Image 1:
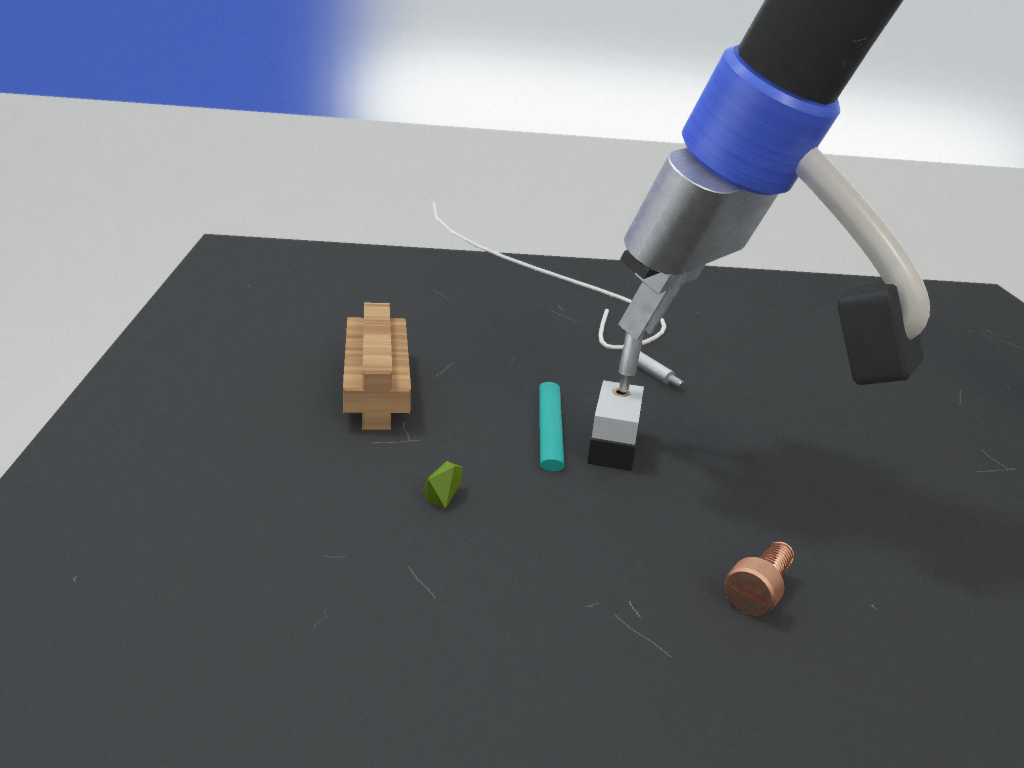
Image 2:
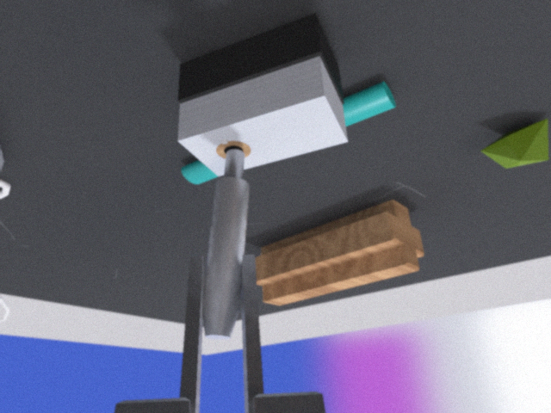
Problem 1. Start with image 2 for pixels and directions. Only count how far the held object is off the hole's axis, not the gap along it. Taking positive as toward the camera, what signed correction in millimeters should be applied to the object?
-1.6 mm

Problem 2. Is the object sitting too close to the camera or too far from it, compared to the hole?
Too close

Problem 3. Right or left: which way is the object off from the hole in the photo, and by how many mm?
Right, 0.6 mm

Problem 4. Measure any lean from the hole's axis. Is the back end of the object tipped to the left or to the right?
left

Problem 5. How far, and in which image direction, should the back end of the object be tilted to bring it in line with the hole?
5° to the right

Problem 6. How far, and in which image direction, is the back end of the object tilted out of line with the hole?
5° to the left
